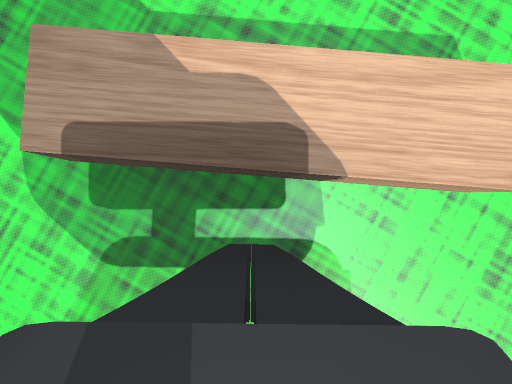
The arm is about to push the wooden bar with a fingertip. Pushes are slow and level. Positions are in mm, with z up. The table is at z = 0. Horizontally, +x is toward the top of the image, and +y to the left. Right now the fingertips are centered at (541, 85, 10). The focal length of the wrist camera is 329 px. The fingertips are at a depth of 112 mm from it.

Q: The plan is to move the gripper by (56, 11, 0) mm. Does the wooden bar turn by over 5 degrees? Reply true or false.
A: true

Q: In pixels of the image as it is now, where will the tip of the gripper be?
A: (219, 88)

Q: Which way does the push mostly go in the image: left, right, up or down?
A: up

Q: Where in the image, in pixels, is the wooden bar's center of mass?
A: (277, 118)

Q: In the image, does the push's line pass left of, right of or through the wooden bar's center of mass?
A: Left of it
